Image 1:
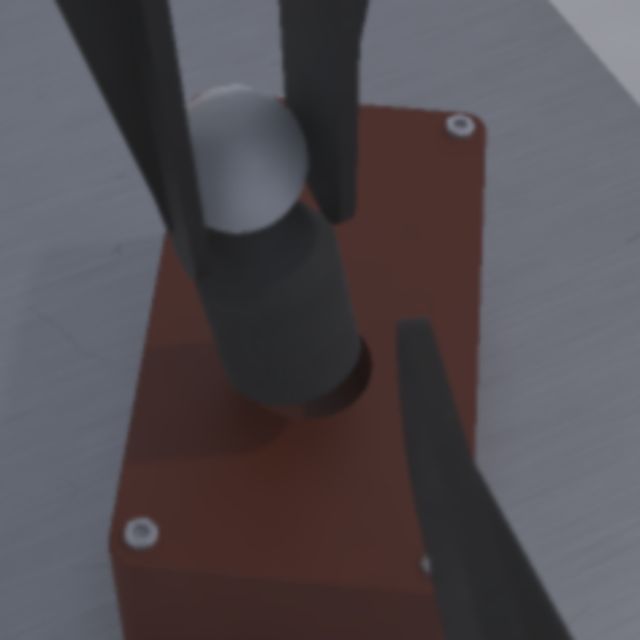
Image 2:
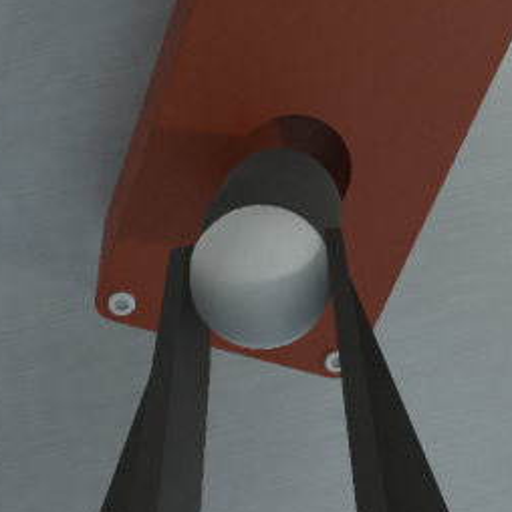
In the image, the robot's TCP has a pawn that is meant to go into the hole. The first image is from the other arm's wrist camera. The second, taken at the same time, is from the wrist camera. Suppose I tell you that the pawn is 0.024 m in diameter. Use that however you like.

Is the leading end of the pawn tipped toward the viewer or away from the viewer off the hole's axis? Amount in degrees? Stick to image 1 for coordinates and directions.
5° toward
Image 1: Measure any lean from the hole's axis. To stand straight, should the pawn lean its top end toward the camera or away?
toward
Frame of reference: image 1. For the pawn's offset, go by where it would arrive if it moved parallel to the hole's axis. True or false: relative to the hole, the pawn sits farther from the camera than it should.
False
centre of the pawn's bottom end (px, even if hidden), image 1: [292, 353]
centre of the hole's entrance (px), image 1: [304, 363]
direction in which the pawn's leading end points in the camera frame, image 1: [0.20, 0.61, 0.77]
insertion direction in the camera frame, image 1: [-0.01, 0.54, 0.84]
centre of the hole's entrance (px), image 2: [292, 173]
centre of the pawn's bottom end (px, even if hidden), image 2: [280, 209]
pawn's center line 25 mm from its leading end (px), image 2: [270, 243]
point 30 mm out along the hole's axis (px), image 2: [315, 232]
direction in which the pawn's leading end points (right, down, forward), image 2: [0.02, -0.33, 0.94]
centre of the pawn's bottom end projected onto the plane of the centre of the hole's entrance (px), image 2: [274, 191]
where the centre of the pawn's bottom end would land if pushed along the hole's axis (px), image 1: [290, 384]
